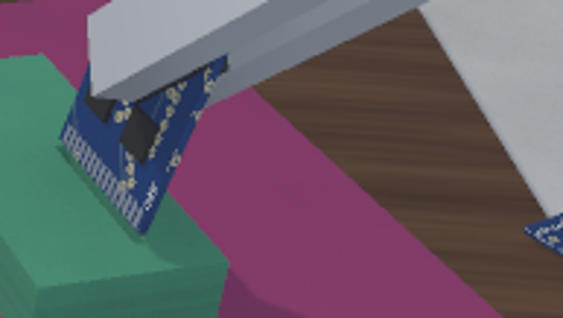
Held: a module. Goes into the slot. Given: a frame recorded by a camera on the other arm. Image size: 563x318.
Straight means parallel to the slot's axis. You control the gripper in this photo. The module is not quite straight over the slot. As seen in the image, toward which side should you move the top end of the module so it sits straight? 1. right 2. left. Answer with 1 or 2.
2
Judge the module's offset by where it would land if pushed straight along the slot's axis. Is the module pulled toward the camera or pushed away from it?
pulled
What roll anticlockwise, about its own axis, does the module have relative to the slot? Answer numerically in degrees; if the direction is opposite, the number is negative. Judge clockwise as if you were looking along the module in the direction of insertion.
0
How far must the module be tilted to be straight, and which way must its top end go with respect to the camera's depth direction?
7 degrees, top end toward the camera
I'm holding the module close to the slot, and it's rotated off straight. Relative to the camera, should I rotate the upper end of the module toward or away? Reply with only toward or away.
toward
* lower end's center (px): (100, 184)
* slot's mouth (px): (99, 191)
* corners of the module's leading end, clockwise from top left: (58, 138), (66, 139), (146, 235), (137, 234)
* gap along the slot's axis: 2.5 mm
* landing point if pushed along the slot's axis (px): (98, 196)
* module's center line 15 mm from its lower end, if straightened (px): (113, 109)
